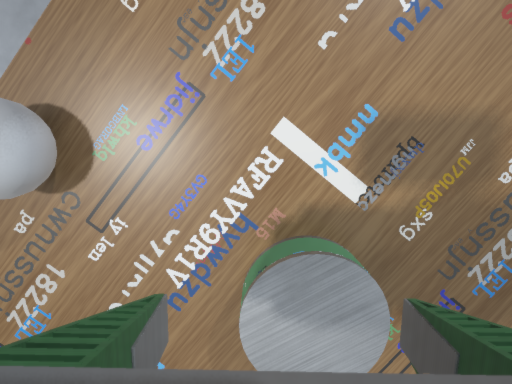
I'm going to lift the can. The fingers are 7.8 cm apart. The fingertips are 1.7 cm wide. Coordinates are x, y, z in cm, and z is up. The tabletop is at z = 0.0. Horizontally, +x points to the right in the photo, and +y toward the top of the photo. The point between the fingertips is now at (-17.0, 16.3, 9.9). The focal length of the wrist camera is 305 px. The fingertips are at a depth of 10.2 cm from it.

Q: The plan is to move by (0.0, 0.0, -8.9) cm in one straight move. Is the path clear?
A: No
